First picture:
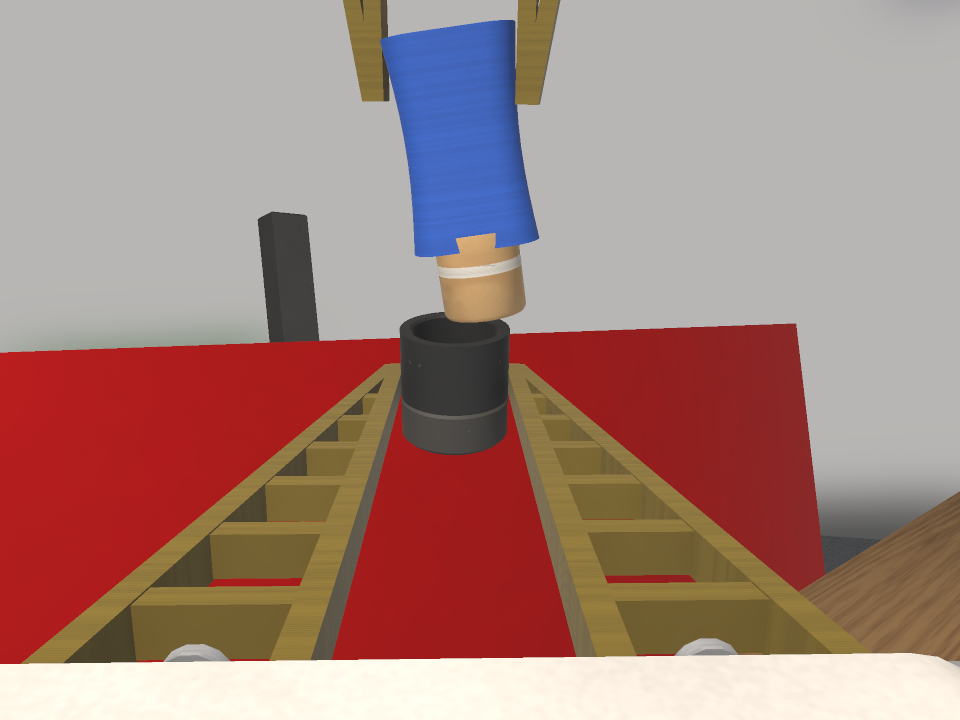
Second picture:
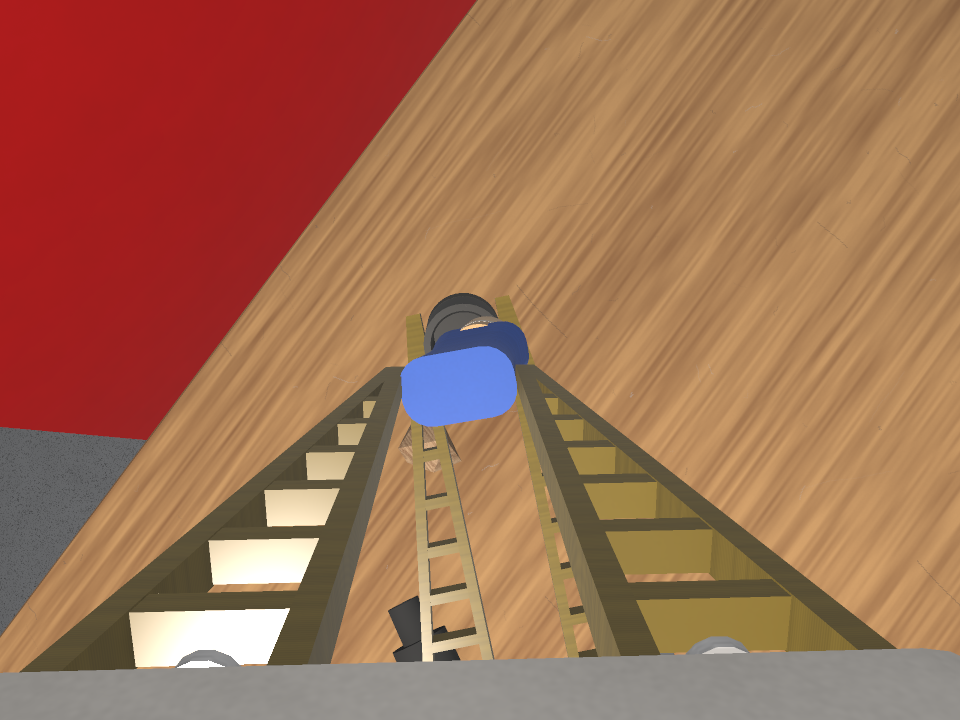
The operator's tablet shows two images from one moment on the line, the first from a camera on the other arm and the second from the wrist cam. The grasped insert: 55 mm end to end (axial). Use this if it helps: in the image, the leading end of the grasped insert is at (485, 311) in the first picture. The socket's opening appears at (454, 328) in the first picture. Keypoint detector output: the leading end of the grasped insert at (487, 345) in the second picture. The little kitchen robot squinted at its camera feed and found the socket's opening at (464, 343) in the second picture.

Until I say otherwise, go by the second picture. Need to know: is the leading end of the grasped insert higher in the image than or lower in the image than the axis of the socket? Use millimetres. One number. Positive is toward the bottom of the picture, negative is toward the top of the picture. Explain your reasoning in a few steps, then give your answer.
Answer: Tip at (487, 345), socket at (464, 343)
Gap along the axis ≈ 4.1 mm
Pushed straight in, it lands at (486, 342)
Its miss has a component of 0.7 px toward the top of the picture
Scale that way ≈ 3.3 px/mm
Offset = 0.7 / 3.3 = 0.2 mm
So: -0.2

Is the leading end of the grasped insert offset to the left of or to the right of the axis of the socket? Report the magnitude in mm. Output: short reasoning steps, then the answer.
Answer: Tip at (487, 345), socket at (464, 343)
Gap along the axis ≈ 4.1 mm
Pushed straight in, it lands at (486, 342)
Its miss has a component of 22.6 px to the right
Scale that way ≈ 3.37 px/mm
Offset = 22.6 / 3.37 = 6.7 mm
So: 6.7 mm right

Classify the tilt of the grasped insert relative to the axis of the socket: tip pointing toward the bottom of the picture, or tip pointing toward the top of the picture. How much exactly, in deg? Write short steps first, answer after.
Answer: Tip at (487, 345)
50 mm back along its center line: (461, 381)
If it were straight, that would be at (495, 390)
The difference has a component of 7.6 px toward the top of the picture
At about 4.28 px/mm, that's 7.6 / 4.28 = 1.8 mm
Its tail end leans asin(1.8 / 50) = 2° that way, so its tip points toward the bottom of the picture
So: 2 degrees down

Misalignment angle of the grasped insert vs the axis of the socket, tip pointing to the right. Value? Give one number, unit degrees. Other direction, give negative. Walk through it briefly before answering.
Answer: Tip at (487, 345)
50 mm back along its center line: (461, 381)
If it were straight, that would be at (495, 390)
The difference has a component of 34.4 px to the left
At about 4.42 px/mm, that's 34.4 / 4.42 = 7.8 mm
Its tail end leans asin(7.8 / 50) = 9° that way, so its tip points to the right
So: +9

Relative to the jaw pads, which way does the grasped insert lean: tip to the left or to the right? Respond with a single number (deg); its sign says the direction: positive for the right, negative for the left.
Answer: +9
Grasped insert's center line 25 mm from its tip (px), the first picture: (469, 193)
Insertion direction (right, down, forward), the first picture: [-0.01, 0.93, 0.37]
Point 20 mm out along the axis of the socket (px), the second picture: (464, 358)
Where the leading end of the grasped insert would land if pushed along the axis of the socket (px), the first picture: (485, 329)
